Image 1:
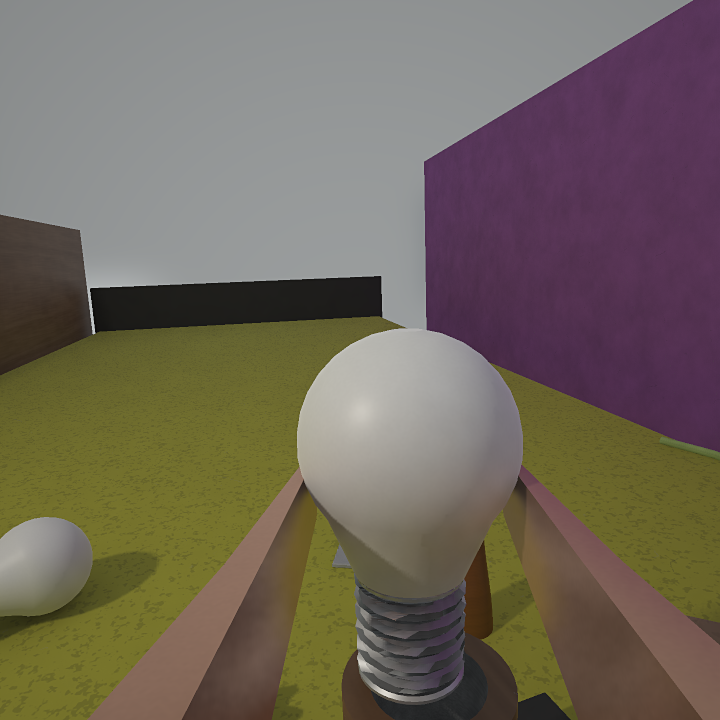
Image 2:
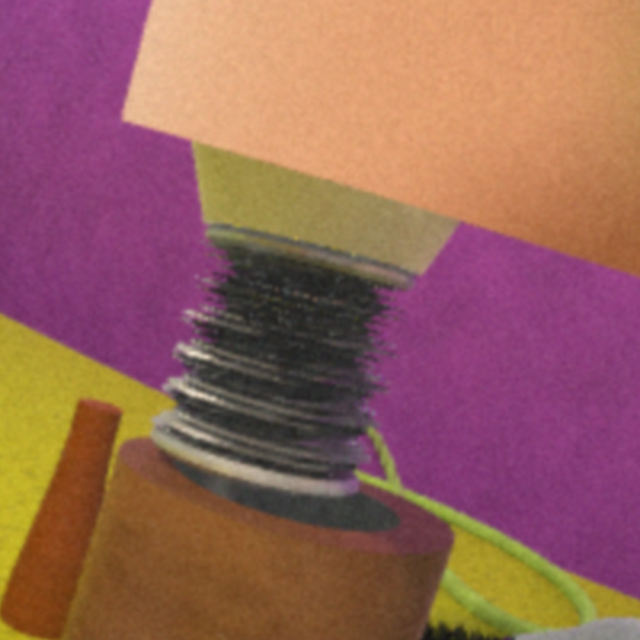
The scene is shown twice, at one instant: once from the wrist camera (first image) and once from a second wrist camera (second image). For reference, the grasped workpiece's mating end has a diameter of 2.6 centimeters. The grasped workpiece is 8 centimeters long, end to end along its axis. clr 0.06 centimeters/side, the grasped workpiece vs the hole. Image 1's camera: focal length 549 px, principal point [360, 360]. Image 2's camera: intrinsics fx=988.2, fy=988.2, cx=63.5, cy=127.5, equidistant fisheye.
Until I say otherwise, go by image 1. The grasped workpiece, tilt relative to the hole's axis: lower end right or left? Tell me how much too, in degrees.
0°
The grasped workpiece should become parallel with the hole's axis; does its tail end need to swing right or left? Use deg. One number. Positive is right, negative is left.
0
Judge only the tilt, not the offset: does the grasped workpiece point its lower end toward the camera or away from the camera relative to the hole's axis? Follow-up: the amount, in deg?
toward, 1°
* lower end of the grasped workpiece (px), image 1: [410, 666]
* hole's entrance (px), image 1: [428, 680]
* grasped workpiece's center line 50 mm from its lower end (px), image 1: [408, 465]
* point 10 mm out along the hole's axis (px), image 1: [427, 642]
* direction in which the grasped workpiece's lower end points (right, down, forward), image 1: [0.03, 0.99, 0.16]
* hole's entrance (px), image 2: [288, 490]
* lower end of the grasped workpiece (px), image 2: [253, 466]
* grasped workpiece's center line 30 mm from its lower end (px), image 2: [321, 215]
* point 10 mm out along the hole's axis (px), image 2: [312, 408]
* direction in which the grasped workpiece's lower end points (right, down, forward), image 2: [-0.26, 0.96, -0.10]
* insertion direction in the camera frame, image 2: [-0.26, 0.96, -0.08]
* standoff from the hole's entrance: 2 mm
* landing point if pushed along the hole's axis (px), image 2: [249, 479]
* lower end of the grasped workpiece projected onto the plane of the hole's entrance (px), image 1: [410, 672]
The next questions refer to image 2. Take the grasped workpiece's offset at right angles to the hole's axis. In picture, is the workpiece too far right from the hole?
No
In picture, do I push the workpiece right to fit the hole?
Yes
